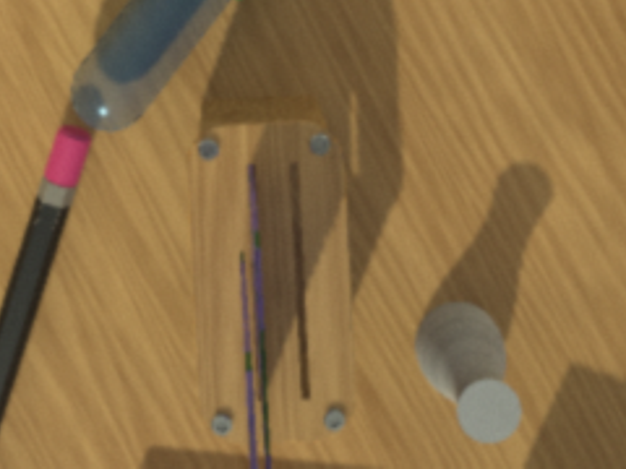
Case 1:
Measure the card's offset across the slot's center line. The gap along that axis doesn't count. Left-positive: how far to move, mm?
-13.6 mm

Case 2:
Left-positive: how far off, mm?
13.6 mm

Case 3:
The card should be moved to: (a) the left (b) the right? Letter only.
b

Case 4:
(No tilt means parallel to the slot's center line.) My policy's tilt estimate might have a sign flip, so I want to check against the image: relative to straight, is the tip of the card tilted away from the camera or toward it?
The tip is tilted away from the camera.

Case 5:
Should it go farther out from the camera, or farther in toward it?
Farther in toward the camera, 7.8 mm.

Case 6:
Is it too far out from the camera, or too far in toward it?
Too far out from the camera, 7.8 mm.
